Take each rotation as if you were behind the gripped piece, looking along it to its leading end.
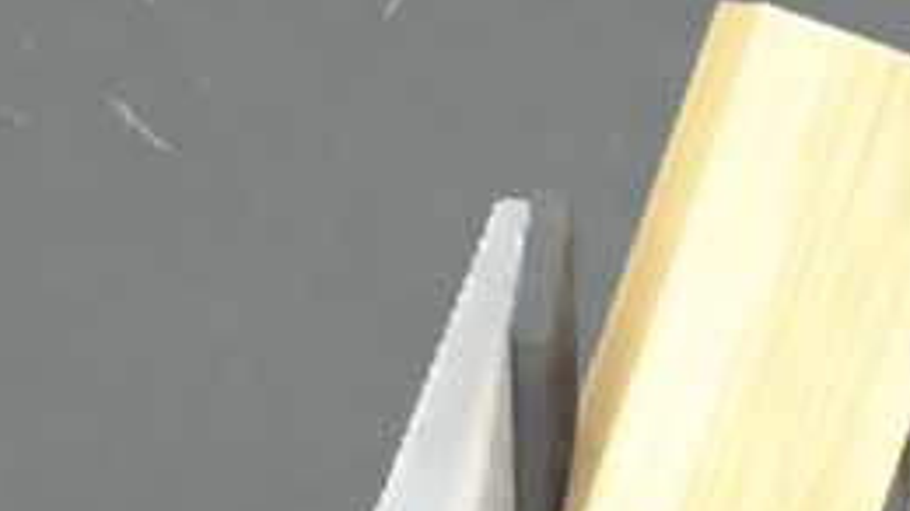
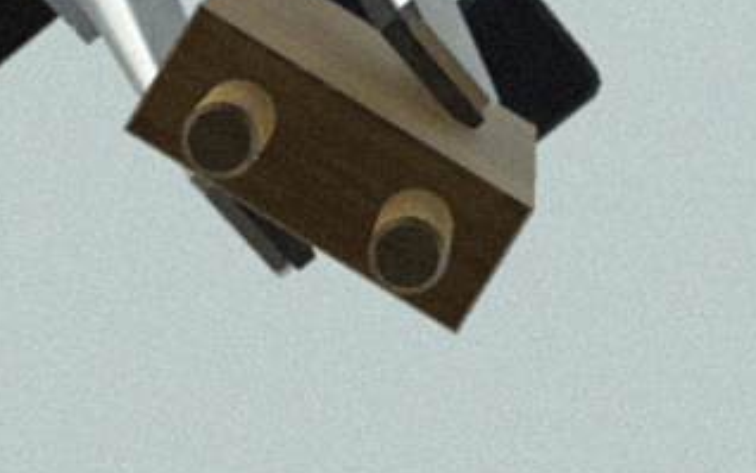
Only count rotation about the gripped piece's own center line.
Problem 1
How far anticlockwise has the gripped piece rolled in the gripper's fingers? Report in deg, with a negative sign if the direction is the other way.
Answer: -19
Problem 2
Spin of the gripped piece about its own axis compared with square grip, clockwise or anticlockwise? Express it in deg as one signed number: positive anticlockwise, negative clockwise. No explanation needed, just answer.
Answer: -19
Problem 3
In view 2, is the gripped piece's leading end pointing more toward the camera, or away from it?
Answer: toward
